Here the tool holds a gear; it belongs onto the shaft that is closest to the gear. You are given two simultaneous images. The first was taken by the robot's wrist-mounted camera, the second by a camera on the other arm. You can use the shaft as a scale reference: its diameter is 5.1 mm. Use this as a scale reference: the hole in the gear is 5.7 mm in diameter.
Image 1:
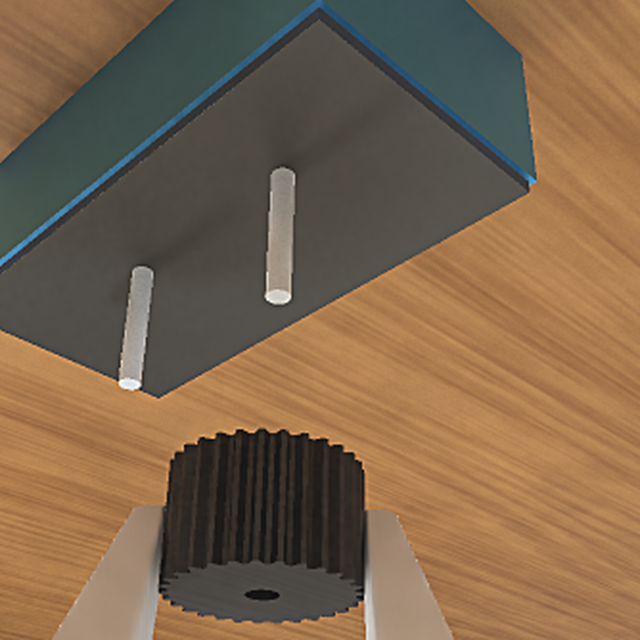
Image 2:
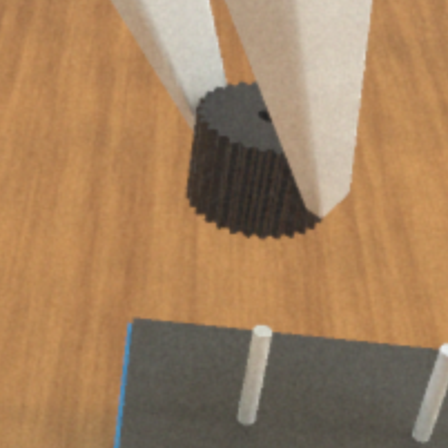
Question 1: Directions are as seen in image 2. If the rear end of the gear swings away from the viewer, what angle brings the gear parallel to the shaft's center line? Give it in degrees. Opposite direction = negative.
0
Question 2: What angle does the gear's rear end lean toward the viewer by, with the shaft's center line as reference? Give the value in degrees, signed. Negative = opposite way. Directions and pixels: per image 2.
0
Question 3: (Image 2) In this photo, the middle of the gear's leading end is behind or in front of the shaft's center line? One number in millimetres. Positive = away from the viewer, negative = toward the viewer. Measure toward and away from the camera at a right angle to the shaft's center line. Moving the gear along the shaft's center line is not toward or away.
-9
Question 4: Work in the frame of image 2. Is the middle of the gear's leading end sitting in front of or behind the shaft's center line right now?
In front
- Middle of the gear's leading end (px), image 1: (267, 471)
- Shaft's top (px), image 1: (278, 296)
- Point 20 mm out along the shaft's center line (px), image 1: (274, 382)
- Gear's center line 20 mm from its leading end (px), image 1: (262, 585)
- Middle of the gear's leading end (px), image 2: (255, 200)
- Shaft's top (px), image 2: (262, 331)
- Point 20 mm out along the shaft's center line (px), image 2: (274, 269)
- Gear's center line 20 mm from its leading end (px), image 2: (269, 122)
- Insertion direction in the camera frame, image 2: [-0.10, 0.71, 0.70]
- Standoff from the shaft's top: 45 mm
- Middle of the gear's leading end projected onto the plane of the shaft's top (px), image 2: (230, 347)
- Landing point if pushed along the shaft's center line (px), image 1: (276, 260)
